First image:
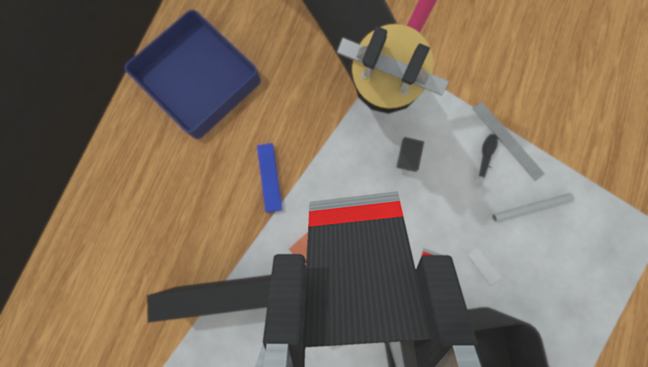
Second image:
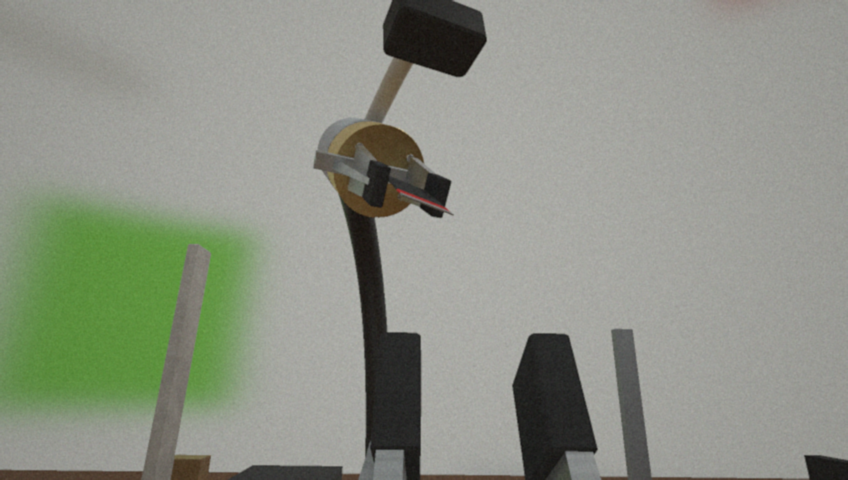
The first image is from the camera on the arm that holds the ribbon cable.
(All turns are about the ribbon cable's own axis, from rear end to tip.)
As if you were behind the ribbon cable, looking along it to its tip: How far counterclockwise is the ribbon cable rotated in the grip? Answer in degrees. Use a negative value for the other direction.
10
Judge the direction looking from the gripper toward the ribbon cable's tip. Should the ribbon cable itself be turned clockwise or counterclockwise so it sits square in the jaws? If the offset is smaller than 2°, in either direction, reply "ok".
Clockwise
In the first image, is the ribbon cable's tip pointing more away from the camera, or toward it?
Away
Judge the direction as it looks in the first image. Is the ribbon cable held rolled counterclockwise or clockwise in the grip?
Counterclockwise
